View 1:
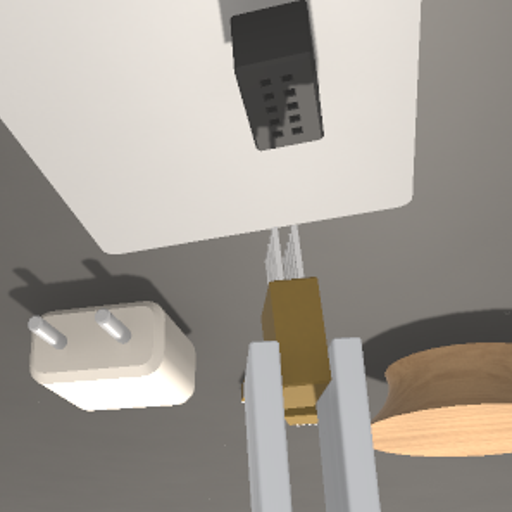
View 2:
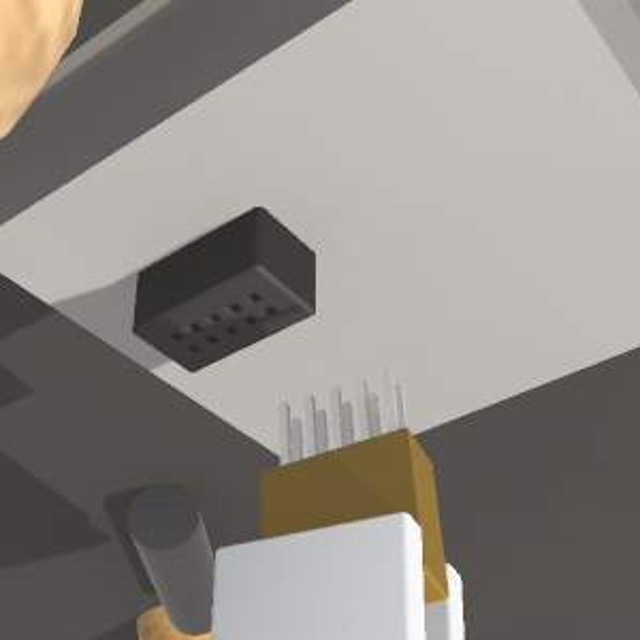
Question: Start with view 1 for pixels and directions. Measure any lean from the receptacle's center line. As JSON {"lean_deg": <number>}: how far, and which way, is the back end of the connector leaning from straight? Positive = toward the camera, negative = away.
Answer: {"lean_deg": -5}
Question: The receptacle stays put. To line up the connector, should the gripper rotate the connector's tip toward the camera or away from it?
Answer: Rotate the tip 5° away from the camera.
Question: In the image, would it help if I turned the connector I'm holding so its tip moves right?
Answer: Yes
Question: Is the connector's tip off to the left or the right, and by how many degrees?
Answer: The left, 2°
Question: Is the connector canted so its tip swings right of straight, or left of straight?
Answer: Left
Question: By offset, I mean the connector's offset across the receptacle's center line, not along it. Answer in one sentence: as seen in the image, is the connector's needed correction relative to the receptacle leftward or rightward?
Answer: Its needed correction is rightward.
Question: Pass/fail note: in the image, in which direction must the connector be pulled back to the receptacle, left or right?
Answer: Right
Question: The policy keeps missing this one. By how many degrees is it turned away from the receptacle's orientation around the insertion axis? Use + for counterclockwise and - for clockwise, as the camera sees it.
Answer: -13°
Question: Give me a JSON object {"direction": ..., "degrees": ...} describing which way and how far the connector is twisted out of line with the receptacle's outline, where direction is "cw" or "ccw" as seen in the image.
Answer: {"direction": "cw", "degrees": 13}
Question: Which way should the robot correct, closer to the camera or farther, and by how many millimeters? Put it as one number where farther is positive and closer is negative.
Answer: -12.3 mm
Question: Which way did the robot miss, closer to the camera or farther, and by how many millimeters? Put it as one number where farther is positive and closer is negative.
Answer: +12.3 mm
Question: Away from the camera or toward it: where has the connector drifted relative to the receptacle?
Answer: Away from it
